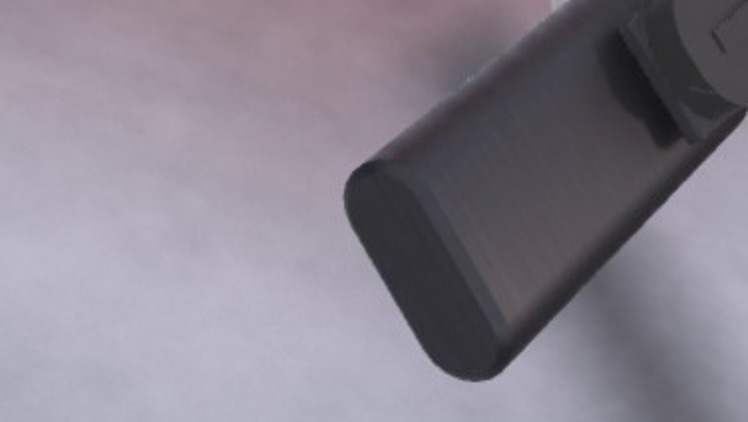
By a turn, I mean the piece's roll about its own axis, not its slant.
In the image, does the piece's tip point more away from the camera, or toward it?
toward
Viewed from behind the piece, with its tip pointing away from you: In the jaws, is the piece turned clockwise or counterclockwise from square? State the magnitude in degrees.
counterclockwise, 5°
